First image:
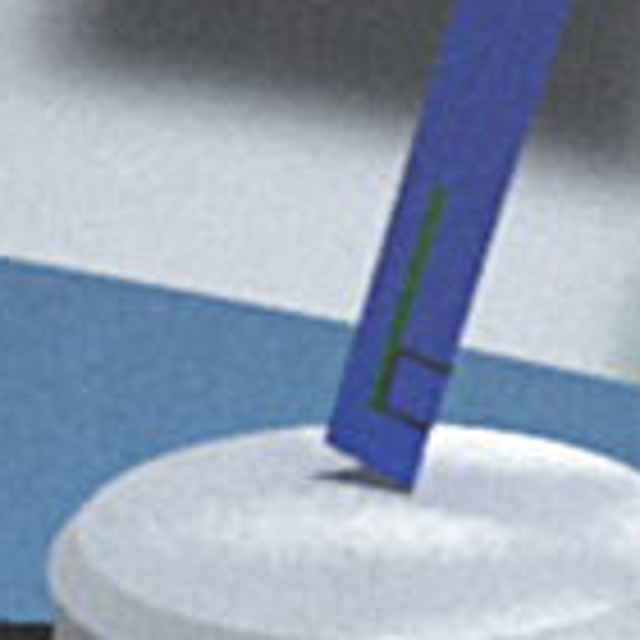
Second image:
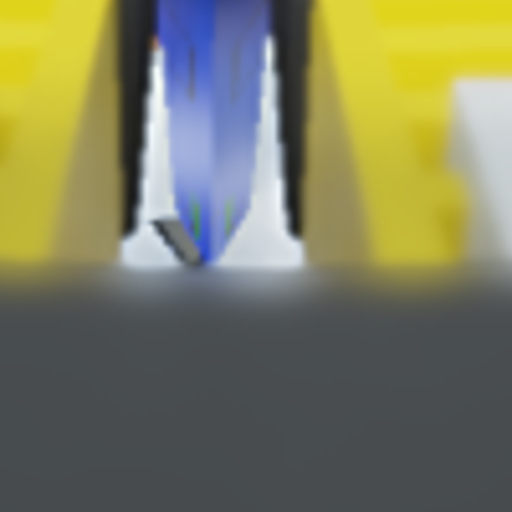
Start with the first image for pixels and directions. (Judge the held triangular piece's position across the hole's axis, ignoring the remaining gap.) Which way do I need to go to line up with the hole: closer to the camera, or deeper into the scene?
Deeper into the scene.
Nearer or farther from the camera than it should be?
nearer
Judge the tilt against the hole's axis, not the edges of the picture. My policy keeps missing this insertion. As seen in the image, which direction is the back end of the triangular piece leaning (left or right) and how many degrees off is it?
Right, 16 degrees
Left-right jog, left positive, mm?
0.8 mm
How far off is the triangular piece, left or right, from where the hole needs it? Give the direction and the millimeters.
0.8 mm right
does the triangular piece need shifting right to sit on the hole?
no
